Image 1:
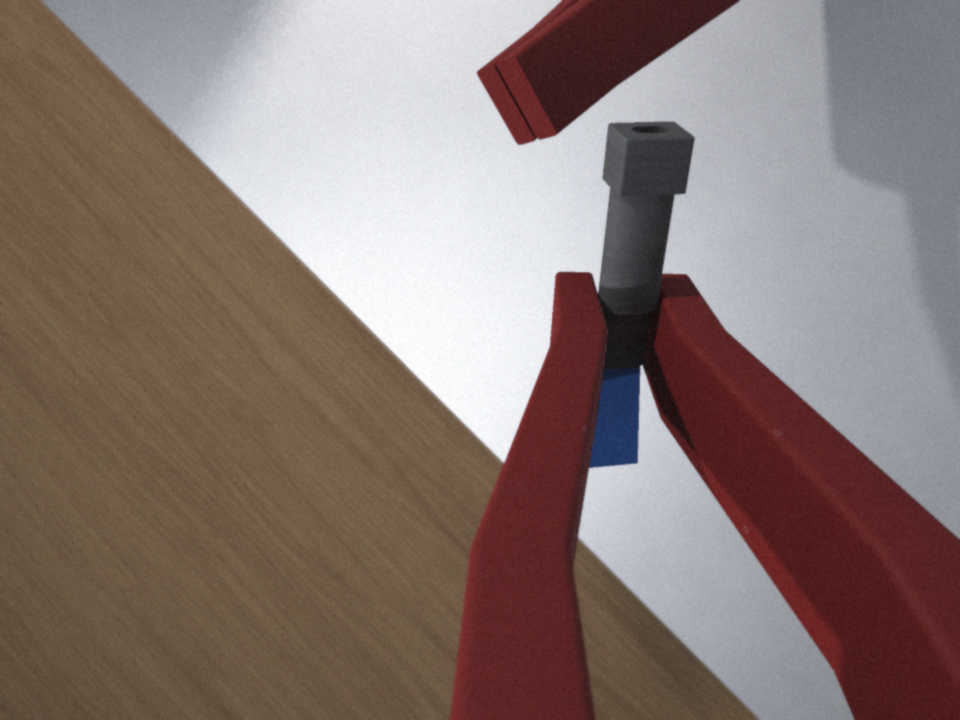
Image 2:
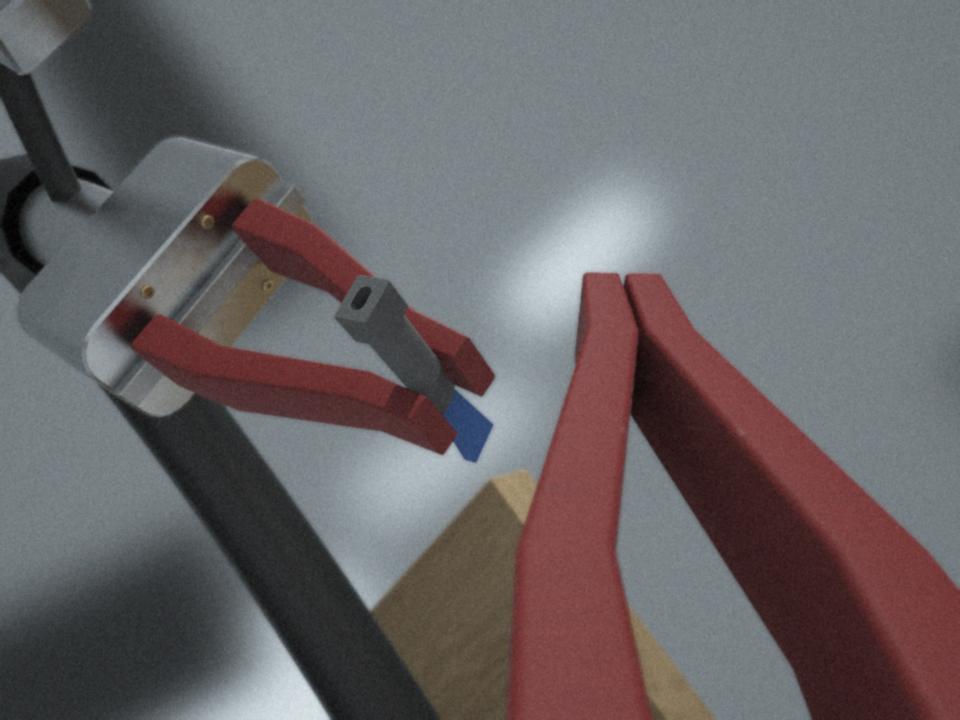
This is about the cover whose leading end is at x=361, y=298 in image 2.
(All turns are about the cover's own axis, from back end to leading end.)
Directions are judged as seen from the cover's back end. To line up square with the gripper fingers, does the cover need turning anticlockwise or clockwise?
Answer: Anticlockwise
